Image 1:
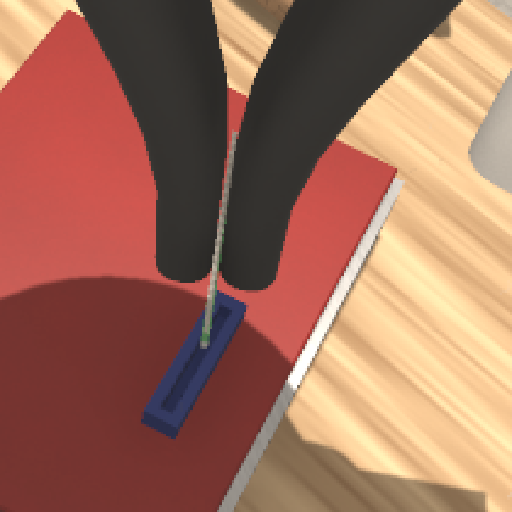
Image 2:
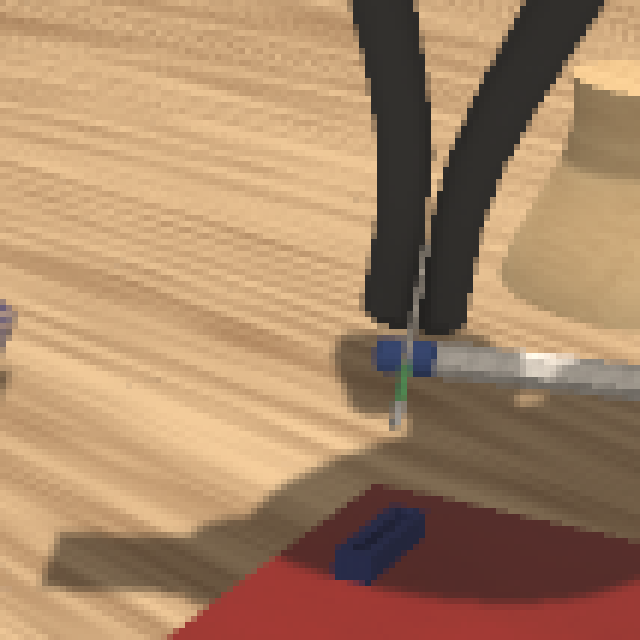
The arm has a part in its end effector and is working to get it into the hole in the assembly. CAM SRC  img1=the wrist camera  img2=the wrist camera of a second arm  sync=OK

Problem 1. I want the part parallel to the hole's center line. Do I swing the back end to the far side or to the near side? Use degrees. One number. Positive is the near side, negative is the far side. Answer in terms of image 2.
18
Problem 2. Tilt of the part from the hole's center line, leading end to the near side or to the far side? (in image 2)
near side
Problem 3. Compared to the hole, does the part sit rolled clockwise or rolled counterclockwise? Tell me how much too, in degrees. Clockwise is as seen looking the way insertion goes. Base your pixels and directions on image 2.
counterclockwise, 19°
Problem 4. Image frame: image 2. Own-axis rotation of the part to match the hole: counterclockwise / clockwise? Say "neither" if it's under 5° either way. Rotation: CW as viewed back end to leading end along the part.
clockwise
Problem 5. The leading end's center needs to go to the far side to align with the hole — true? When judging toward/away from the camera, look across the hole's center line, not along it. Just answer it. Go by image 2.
yes
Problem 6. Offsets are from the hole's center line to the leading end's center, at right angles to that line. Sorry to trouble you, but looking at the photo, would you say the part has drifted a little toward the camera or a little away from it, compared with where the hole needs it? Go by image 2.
toward
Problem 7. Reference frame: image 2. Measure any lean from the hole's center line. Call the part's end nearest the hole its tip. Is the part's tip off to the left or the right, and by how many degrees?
The left, 3°
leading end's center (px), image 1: (214, 278)
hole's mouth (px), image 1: (197, 356)
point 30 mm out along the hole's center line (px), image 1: (221, 258)
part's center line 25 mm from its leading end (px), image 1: (221, 225)
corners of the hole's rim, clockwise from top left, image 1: (221, 303), (232, 308), (171, 412), (160, 406)
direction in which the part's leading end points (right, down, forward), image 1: [-0.04, 0.12, 0.99]
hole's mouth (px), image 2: (382, 529)
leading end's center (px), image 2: (394, 427)
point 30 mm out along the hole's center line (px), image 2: (401, 357)
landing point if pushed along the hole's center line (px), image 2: (382, 536)
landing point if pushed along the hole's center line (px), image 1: (199, 338)
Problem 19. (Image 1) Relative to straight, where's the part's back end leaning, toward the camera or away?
It's leaning toward the camera.
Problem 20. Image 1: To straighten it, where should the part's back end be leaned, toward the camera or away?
It should be leaned away from the camera.
